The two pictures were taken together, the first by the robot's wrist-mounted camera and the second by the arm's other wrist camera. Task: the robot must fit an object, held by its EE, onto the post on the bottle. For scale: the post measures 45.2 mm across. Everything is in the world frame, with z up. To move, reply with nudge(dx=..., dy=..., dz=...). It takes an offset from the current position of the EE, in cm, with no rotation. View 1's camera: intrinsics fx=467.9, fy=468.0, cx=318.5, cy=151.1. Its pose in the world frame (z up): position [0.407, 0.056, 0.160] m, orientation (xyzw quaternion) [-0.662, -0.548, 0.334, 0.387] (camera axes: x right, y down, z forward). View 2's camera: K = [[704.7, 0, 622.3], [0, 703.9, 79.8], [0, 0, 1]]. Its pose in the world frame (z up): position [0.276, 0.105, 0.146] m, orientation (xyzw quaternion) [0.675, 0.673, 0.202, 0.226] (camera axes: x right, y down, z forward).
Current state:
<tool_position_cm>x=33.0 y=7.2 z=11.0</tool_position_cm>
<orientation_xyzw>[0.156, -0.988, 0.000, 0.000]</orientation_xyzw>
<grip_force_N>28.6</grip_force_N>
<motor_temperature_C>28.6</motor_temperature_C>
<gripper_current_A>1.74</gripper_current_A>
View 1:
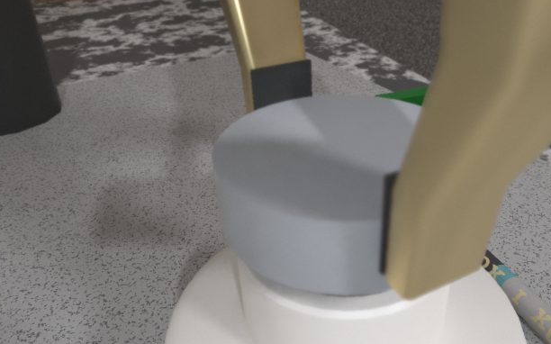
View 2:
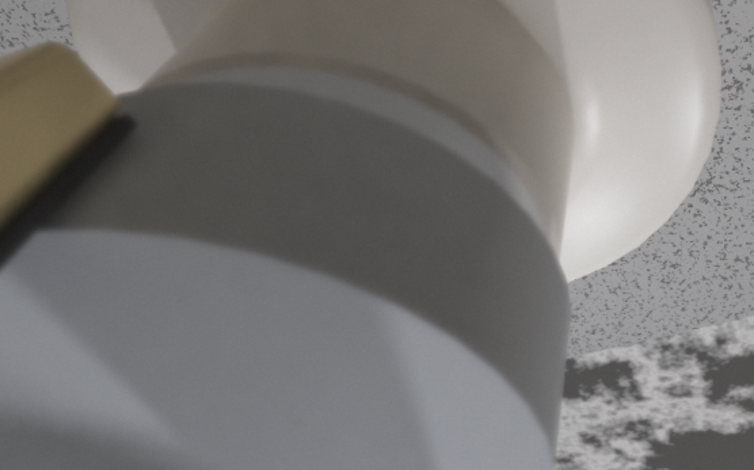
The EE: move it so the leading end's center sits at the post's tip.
nudge(dx=0.0, dy=0.0, dz=-0.6)
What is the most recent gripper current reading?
1.74 A
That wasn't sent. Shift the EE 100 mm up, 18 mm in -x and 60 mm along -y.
nudge(dx=-1.8, dy=-6.0, dz=10.0)
